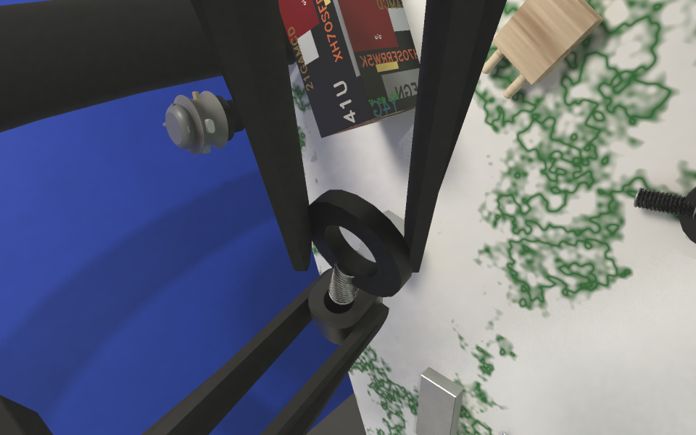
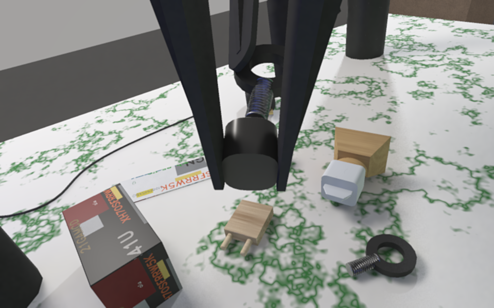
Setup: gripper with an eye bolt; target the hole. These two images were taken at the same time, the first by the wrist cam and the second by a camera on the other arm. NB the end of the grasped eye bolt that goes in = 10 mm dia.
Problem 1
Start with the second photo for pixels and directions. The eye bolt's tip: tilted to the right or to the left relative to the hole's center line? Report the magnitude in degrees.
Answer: Left, 10 degrees
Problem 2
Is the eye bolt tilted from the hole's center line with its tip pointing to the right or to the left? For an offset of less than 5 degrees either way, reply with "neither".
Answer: Left
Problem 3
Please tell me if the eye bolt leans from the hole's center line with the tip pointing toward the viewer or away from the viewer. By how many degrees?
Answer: Toward, 3 degrees
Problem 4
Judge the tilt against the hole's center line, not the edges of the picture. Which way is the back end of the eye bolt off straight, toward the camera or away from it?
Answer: Away from the camera, by 3°.
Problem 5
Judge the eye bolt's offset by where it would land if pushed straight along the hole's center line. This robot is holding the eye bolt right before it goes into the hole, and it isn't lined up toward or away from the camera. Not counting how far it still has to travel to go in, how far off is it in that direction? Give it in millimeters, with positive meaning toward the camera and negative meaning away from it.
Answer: -0.9 mm
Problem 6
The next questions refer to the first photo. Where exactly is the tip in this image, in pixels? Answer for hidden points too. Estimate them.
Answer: (342, 291)
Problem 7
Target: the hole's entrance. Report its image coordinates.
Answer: (338, 299)
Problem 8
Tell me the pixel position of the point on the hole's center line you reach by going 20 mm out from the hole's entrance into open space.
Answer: (335, 272)
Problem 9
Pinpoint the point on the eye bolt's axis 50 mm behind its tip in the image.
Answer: (365, 215)
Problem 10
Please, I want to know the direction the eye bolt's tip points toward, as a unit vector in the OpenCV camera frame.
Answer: [-0.13, 0.53, 0.84]
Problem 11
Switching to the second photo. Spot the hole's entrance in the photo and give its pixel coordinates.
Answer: (252, 130)
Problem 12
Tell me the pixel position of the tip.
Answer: (255, 120)
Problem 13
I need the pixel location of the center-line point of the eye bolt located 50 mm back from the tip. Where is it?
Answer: (273, 51)
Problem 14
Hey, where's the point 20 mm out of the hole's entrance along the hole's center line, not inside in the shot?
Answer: (253, 95)
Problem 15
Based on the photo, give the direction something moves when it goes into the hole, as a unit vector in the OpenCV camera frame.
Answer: [-0.04, 0.84, -0.55]
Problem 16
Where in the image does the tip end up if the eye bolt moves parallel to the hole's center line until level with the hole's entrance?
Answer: (255, 132)
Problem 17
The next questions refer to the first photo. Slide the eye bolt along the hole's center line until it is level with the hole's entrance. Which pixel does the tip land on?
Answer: (343, 299)
